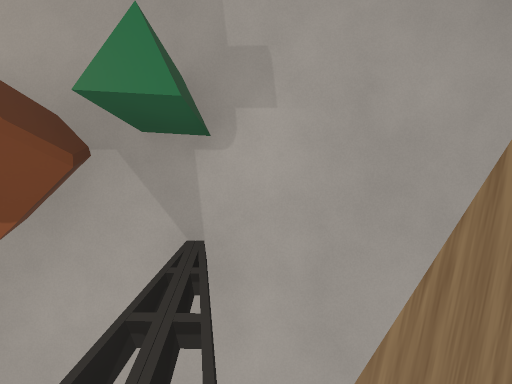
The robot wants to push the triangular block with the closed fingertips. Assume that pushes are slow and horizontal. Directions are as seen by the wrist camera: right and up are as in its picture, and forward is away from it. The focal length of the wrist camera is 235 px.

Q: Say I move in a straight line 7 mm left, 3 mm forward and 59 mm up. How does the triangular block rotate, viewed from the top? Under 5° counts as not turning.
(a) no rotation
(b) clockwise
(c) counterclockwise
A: c

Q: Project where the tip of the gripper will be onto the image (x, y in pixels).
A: [182, 109]
